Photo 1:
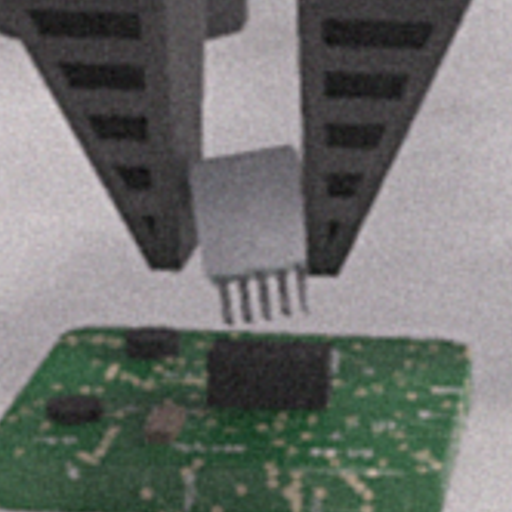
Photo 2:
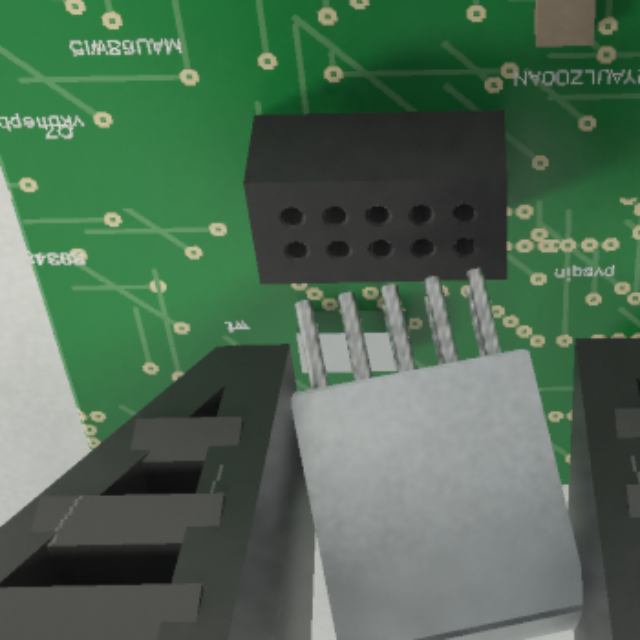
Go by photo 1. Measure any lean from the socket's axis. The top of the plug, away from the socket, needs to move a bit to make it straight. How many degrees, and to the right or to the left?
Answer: 8° to the right
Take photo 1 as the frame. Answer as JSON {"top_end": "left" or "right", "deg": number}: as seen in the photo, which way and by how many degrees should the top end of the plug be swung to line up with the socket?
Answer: {"top_end": "right", "deg": 8}
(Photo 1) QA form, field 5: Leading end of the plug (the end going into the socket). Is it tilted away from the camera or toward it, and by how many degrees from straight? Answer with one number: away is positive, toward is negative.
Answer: -27°
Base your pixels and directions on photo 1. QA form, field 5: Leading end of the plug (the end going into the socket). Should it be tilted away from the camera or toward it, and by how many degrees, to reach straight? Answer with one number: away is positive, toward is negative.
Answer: 27°
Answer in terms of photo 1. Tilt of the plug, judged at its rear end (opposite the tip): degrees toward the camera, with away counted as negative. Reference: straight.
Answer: -27°
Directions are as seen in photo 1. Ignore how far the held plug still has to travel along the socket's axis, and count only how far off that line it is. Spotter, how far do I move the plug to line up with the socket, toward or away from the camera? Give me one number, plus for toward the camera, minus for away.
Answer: +2.1 mm
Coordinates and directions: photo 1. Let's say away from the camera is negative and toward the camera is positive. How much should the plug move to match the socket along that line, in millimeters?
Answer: +2.1 mm
